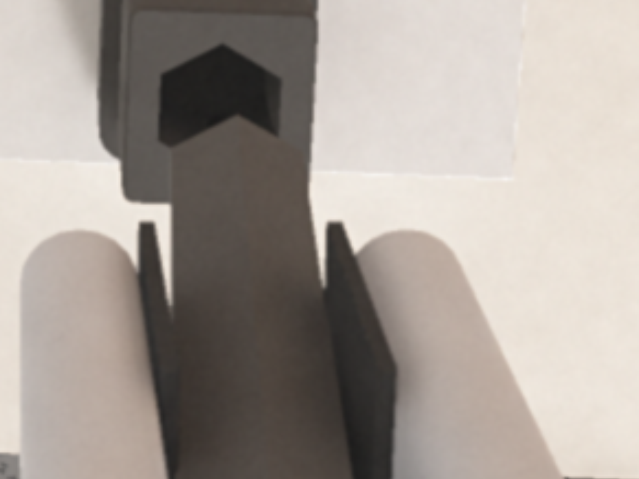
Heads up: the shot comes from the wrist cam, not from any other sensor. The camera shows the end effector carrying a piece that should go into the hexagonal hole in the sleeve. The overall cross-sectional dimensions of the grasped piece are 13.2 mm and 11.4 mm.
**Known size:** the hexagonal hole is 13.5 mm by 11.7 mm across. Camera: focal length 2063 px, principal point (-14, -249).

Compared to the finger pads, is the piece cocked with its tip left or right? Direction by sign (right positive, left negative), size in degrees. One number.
4
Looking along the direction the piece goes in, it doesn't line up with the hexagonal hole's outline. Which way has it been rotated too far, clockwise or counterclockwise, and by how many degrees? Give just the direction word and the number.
counterclockwise 2
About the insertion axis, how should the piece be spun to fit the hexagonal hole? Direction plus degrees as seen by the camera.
CW 2°
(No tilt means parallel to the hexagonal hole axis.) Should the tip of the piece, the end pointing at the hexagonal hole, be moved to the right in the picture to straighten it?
No
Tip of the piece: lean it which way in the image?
Left
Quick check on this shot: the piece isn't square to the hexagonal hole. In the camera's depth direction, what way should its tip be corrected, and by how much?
Away from the camera, 5°
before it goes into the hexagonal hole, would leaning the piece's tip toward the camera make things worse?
yes
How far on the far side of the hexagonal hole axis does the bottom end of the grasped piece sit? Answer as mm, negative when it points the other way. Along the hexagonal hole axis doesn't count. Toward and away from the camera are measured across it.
0.0
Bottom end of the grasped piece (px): (235, 184)
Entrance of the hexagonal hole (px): (219, 109)
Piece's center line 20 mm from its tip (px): (245, 304)
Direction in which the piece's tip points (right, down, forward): [0.08, -0.26, 0.96]
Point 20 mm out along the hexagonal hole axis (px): (236, 189)
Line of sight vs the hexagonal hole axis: 20 degrees
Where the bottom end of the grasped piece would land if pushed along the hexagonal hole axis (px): (220, 109)
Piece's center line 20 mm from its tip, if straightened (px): (256, 282)
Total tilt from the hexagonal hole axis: 6 degrees
